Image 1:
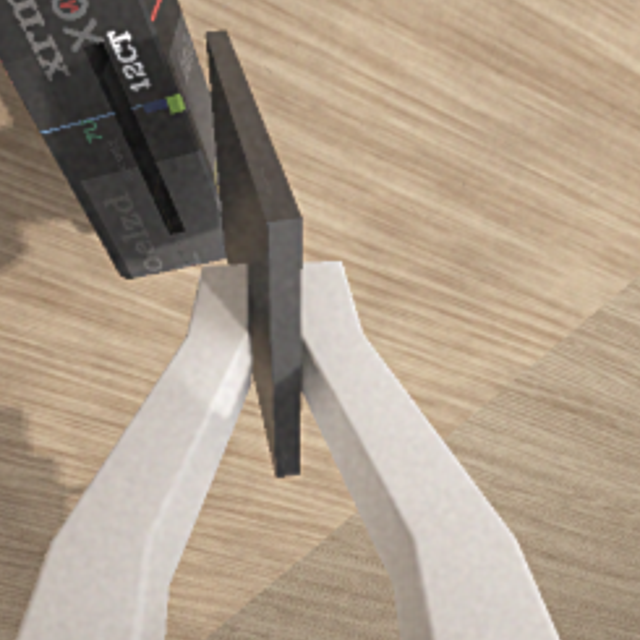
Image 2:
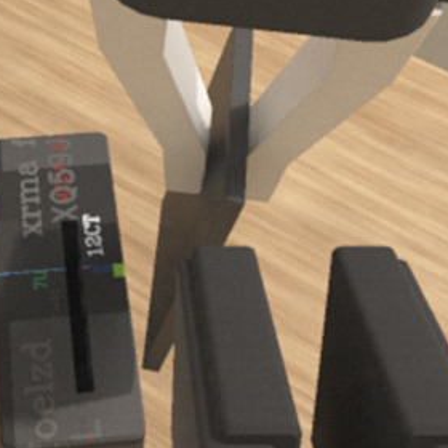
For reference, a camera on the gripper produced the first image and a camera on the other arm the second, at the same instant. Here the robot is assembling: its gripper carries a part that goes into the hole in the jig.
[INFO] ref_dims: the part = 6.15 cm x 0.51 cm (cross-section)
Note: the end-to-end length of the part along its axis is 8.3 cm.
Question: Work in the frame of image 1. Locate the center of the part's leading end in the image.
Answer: (225, 149)
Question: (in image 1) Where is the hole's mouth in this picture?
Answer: (139, 149)
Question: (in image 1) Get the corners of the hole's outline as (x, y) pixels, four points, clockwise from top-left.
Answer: (82, 47), (102, 41), (186, 231), (169, 235)
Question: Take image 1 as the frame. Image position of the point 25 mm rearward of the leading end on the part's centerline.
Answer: (238, 197)
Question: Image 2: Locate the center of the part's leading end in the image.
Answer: (160, 281)
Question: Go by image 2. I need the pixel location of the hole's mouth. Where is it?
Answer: (76, 301)
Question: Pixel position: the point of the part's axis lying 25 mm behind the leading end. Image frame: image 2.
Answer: (180, 236)
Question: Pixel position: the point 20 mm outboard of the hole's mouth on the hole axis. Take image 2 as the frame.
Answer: (75, 267)
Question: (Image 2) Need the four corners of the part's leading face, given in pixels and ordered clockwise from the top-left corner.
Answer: (161, 201), (176, 205), (158, 373), (141, 369)
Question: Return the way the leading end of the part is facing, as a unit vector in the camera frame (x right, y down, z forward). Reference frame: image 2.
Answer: [-0.19, 0.63, 0.75]
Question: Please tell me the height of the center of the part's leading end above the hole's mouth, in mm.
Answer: 9.9 mm
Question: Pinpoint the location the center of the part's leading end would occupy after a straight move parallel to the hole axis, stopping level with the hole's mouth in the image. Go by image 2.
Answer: (158, 298)
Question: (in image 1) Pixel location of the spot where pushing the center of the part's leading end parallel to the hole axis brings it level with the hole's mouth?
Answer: (226, 131)
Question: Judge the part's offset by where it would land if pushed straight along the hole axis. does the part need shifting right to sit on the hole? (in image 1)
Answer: no
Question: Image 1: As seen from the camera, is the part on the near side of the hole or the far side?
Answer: near
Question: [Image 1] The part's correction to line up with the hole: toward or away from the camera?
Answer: Away
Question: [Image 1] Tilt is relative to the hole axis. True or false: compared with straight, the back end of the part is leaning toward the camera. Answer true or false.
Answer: true
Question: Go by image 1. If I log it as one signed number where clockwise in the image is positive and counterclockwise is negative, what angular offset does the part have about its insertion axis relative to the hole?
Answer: 14°
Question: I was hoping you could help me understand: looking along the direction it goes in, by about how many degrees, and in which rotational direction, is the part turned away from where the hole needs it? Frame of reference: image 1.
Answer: 14° clockwise
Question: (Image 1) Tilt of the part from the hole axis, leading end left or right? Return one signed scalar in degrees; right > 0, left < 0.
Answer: -9
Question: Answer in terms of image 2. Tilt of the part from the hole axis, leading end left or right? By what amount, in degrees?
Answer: left, 11 degrees
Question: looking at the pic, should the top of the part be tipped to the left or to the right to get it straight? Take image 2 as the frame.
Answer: left
